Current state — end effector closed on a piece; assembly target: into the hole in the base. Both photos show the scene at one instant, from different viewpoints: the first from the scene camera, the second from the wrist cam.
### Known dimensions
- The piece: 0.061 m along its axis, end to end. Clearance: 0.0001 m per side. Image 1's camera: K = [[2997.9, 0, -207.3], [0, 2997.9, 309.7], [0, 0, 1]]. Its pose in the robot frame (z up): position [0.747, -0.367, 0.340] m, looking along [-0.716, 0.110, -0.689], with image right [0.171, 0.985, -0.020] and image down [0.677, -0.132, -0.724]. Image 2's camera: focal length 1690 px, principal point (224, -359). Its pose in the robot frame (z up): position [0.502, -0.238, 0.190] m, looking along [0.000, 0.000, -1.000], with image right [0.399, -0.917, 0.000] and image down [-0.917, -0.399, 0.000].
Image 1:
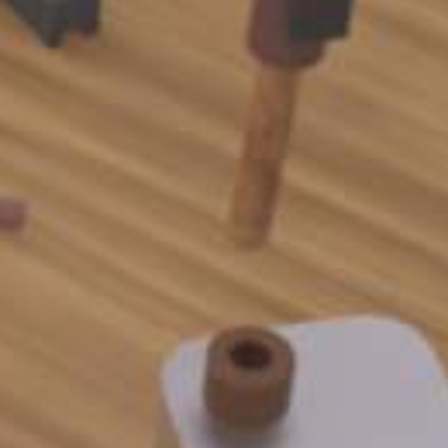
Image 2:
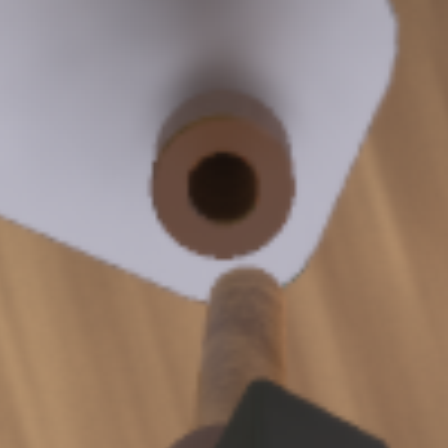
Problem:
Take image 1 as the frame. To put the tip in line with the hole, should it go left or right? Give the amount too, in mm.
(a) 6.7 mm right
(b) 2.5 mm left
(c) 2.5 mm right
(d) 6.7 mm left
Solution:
c
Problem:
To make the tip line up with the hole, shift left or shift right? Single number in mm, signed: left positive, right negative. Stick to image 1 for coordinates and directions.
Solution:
-2.5
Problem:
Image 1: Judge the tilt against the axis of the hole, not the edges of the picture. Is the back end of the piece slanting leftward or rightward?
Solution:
It slants rightward.
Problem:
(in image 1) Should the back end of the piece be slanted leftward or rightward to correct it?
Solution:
It should be slanted leftward.
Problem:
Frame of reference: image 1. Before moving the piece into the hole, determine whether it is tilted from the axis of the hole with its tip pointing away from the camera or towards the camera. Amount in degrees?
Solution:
1° away
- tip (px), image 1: (247, 236)
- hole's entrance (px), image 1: (251, 354)
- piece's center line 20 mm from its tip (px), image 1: (269, 127)
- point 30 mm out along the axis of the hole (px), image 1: (270, 196)
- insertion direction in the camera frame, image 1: [0.02, 0.72, 0.69]
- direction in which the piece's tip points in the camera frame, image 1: [-0.04, 0.71, 0.71]
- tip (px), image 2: (246, 306)
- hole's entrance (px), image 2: (222, 188)
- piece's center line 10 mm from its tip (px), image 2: (243, 355)
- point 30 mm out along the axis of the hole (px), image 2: (222, 326)
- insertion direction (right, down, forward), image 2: [0.00, 0.00, 1.00]
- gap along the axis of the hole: 22.3 mm
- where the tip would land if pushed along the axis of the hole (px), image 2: (243, 207)
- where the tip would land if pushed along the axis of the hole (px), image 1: (234, 353)
